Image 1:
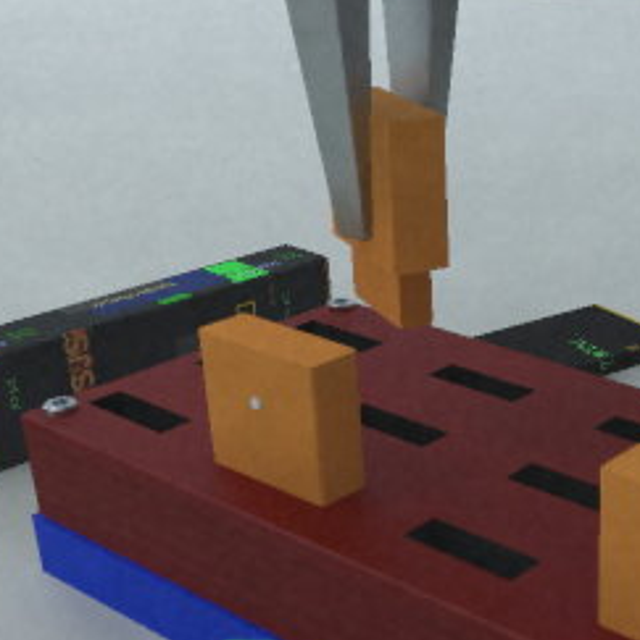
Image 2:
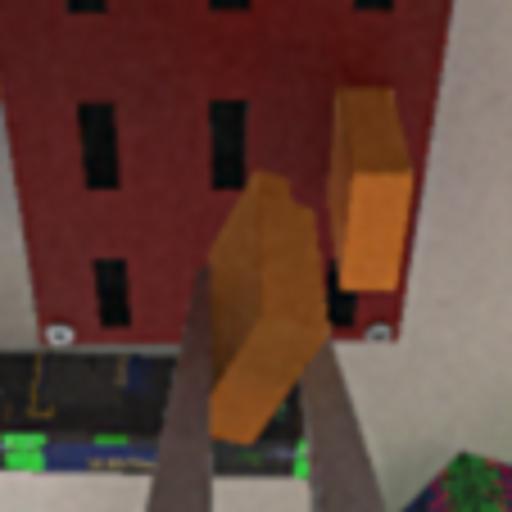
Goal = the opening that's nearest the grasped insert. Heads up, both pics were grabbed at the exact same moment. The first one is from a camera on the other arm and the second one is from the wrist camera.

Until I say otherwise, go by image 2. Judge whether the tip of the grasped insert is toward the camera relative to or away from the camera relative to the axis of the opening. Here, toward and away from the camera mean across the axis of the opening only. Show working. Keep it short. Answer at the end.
Image 2: leading end at (248, 214), opening at (228, 146)
Image 1: leading end at (392, 309), opening at (392, 424)
Let g be the gap along the axis, d the offset away from image 2's camera, and s the offset to the right in image 2
s ≈ 3.2 mm
In image 2 it looks 12.2 mm out along the axis: 0.63 g + 0.78 d - 0.01 s = 12.2
In image 1 it looks 20.9 mm out along the axis: 0.91 g + 0.29 d - 0.31 s = 20.9
Solving: g = 25.7 mm, d = -5.0 mm
Answer: Toward
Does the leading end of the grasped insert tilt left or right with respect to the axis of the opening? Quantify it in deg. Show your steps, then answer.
Leading end at (248, 214)
30 mm back along its center line: (254, 346)
If it were straight, that would be at (254, 346)
The difference has a component of 0.0 px left
At about 6.46 px/mm, that's 0.0 / 6.46 = 0.0 mm
Its rear end leans asin(0.0 / 30) = 0° that way
Answer: 0°
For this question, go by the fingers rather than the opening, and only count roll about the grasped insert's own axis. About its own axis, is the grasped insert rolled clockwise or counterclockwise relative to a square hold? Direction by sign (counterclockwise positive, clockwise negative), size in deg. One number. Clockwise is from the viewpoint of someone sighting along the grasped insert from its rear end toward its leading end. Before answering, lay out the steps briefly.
Across its leading end, its midline runs from (233, 209) to (262, 218)
Square in the fingers, that would run from (231, 214) to (264, 214)
So it's rolled about 22° clockwise
Answer: -22
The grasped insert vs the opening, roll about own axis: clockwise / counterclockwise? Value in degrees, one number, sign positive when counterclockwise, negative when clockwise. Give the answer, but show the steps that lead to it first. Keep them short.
Across its leading end, its midline runs from (233, 209) to (262, 218)
Matched to the opening, that would run from (231, 214) to (264, 214)
So it's rolled about 22° clockwise
Answer: -22
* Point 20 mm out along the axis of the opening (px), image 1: (386, 327)
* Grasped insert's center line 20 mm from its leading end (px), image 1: (386, 202)
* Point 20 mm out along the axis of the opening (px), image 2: (230, 213)
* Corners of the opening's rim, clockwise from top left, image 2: (209, 100), (248, 100), (246, 189), (209, 189)
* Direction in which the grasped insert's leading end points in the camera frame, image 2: [0.01, -0.60, 0.80]
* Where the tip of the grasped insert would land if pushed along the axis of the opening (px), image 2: (243, 127)
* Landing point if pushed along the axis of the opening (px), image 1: (399, 436)
